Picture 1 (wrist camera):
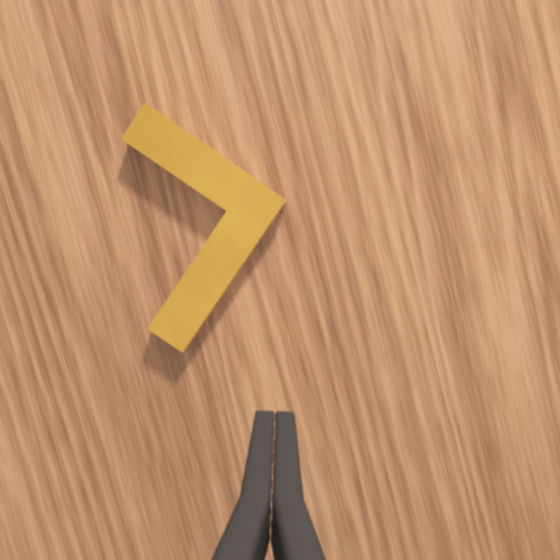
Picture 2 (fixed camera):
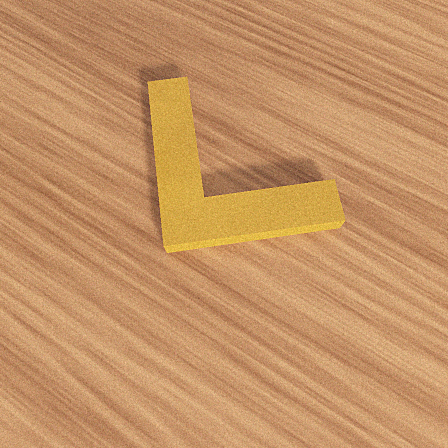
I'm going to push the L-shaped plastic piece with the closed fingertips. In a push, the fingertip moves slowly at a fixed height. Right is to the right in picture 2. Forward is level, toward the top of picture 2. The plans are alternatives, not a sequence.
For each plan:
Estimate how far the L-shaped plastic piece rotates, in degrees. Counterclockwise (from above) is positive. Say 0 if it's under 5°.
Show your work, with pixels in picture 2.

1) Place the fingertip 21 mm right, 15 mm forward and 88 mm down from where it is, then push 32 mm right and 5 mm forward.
Center of mass: (214, 180)
Path: (112, 105) to (174, 97)
Looking along the push, its line passes 51 mm left of the center of mass.
Pushing on the left turns it clockwise.
Answer: -17

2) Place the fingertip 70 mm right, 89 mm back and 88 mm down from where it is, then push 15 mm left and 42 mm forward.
Center of mass: (214, 180)
Path: (203, 306) to (173, 215)
Looking along the push, its line passes 24 mm left of the center of mass.
Pushing on the left turns it clockwise.
Answer: -26

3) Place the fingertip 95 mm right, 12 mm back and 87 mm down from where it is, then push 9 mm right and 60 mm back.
Center of mass: (214, 180)
Path: (256, 147) to (279, 265)
Looking along the push, its line passes 23 mm left of the center of mass.
Pushing on the left turns it clockwise.
Answer: -36

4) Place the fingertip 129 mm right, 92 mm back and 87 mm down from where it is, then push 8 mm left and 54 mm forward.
Center of mass: (214, 180)
Path: (341, 312) to (313, 195)
Looking along the push, its line passes 45 mm right of the center of mass.
Pushing on the right turns it counterclockwise.
Answer: 24

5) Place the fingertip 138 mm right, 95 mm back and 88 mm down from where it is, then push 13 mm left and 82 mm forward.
Center of mass: (214, 180)
Path: (364, 318) to (318, 149)
Looking along the push, its line passes 53 mm right of the center of mass.
Pushing on the right turns it counterclockwise.
Answer: 41
